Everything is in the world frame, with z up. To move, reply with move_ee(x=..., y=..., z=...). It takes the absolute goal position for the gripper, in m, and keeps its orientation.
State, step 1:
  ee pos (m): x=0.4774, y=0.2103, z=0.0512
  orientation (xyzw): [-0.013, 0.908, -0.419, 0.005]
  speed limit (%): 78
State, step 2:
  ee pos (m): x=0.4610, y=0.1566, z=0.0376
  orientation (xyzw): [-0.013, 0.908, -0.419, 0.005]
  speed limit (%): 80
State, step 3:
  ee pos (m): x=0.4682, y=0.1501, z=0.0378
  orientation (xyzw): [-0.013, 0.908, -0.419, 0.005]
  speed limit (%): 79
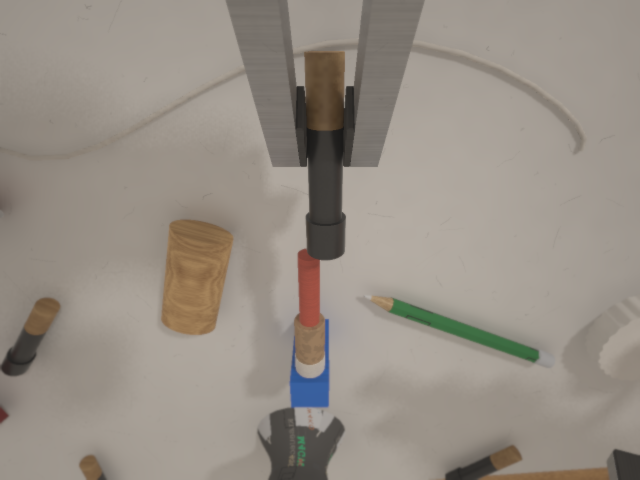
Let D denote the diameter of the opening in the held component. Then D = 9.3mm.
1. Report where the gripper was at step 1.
x=0.4774, y=0.2103, z=0.0512
